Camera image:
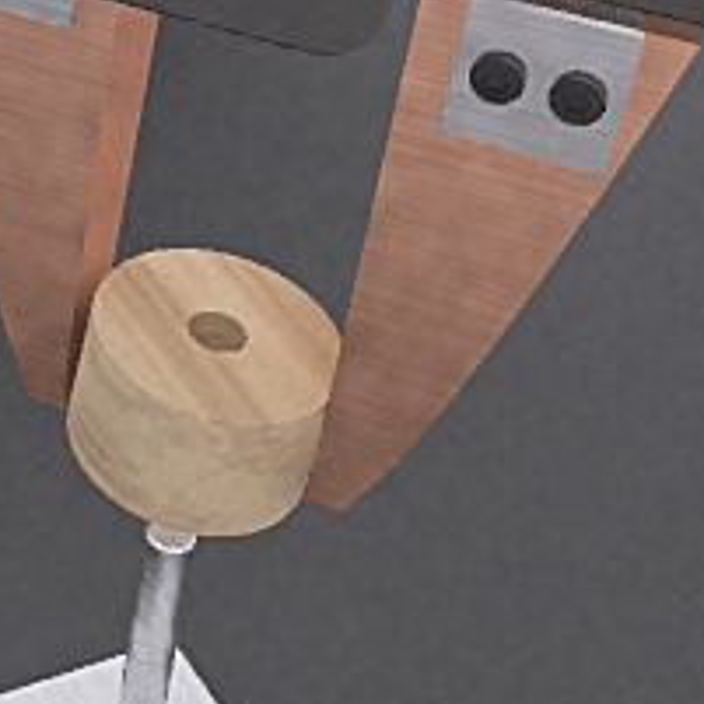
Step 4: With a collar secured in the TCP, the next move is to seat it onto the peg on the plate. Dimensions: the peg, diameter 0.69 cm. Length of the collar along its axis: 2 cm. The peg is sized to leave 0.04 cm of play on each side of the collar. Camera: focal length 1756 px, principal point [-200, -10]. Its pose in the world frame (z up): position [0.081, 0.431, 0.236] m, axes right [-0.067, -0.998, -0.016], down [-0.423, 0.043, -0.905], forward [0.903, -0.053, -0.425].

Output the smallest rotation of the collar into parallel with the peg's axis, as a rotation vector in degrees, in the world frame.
[-4, 3, 0]
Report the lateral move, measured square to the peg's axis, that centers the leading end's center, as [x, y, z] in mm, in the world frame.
[-1.1, 0.5, -0.1]
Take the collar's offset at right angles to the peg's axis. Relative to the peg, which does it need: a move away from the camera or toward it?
toward
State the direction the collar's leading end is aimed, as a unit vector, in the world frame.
[0.13, 0.09, -0.99]
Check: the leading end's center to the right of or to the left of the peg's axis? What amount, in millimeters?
0 mm
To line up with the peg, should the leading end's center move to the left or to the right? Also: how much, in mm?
0 mm
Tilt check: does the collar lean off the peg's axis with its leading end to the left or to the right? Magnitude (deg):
4.6° left
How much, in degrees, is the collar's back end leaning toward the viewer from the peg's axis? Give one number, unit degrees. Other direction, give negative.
1.1
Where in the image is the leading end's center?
[186, 442]
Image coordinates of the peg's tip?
[170, 531]
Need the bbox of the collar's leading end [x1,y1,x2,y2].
[67, 357, 307, 537]
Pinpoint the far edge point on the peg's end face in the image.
[173, 516]
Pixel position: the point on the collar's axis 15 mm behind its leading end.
[209, 361]
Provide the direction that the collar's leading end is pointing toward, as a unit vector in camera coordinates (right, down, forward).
[-0.09, 0.84, 0.53]
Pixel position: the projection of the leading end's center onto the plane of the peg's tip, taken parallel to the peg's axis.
[172, 525]
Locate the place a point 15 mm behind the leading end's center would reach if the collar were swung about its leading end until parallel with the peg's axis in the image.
[200, 357]
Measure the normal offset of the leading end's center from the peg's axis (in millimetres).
1
